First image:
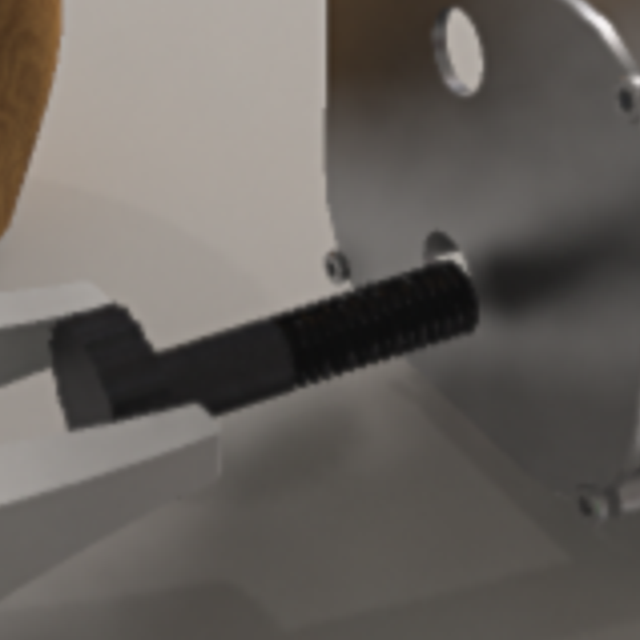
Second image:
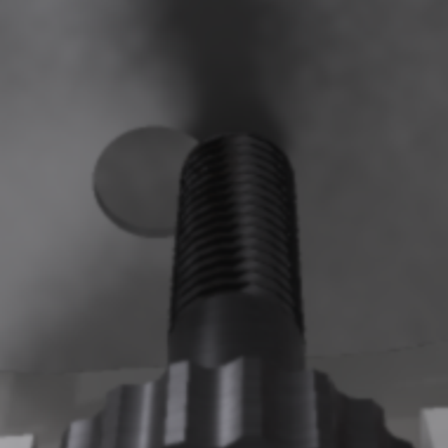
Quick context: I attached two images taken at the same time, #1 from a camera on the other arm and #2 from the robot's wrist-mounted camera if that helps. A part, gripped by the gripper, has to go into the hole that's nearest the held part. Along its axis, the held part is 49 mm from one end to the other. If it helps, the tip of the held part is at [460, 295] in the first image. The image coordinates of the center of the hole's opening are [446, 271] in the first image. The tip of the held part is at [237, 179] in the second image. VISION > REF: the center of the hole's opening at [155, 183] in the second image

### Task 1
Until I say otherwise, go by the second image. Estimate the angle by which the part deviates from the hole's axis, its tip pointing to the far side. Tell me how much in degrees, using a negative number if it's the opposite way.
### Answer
-4

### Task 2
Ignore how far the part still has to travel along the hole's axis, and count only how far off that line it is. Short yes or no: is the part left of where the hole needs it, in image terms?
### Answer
No

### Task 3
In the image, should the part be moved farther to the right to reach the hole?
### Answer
No

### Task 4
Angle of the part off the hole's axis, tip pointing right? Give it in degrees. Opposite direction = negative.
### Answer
2

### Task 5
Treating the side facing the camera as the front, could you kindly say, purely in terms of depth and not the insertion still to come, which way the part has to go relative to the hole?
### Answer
Toward the back
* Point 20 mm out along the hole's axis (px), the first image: [305, 312]
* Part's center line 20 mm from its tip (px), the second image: [236, 311]
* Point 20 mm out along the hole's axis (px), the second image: [150, 299]
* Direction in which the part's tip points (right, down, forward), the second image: [-0.05, -0.54, 0.84]
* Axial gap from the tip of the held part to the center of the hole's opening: 2.4 mm
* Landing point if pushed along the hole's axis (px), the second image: [236, 167]
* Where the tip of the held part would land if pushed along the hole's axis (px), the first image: [477, 290]

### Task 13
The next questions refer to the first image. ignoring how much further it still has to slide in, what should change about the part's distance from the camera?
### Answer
make it farther

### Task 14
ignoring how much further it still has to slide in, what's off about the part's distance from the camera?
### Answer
it's too close
